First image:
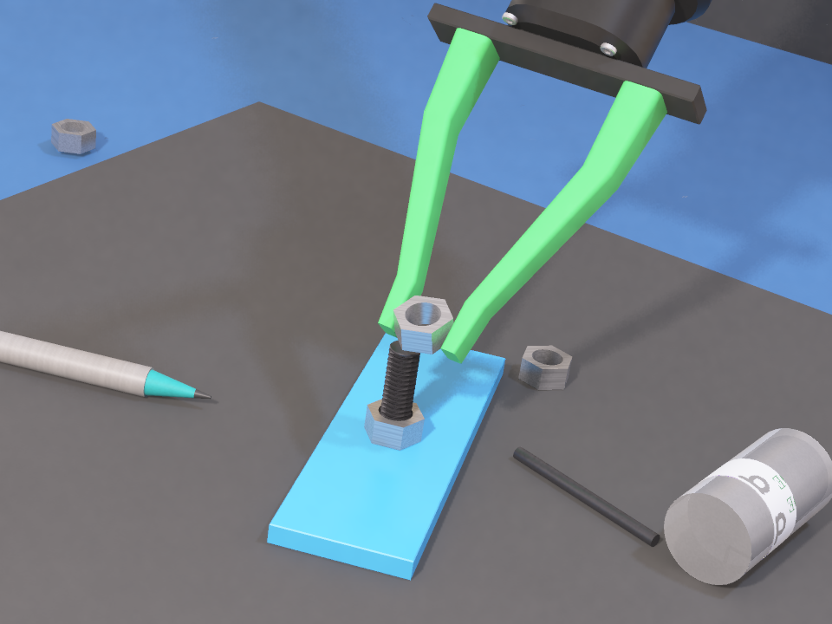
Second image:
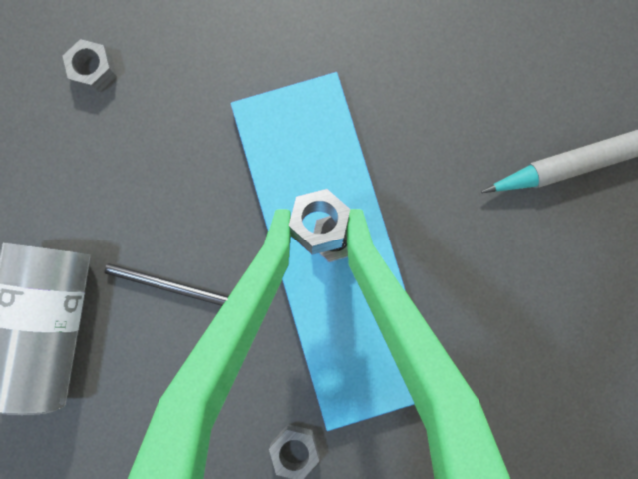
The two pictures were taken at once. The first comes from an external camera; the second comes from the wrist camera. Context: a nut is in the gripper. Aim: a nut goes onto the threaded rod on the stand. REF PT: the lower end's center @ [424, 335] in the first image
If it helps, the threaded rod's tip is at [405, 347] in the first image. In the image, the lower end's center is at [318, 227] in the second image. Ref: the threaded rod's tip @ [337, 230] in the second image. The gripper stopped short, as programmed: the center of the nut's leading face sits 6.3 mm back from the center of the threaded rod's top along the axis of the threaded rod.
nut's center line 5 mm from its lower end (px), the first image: [423, 323]
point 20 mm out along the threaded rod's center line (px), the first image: [413, 288]
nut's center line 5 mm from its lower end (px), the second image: [319, 221]
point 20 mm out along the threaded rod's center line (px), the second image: [339, 222]
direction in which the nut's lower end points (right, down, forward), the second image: [-0.03, 0.36, 0.93]
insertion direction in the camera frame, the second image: [0.00, 0.09, 1.00]
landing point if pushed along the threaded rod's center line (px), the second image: [318, 230]
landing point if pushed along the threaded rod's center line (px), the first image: [421, 354]
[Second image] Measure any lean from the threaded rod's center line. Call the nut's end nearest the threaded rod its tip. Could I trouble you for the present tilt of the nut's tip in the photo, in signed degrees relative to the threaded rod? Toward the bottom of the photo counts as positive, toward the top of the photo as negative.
+16°
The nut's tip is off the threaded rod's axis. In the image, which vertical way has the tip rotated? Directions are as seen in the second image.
Down
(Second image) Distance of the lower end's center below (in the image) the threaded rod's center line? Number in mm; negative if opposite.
-0.1
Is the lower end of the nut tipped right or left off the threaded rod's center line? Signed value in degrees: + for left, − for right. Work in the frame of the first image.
-9
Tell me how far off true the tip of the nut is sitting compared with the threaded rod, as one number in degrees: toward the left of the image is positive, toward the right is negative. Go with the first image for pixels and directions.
-9°
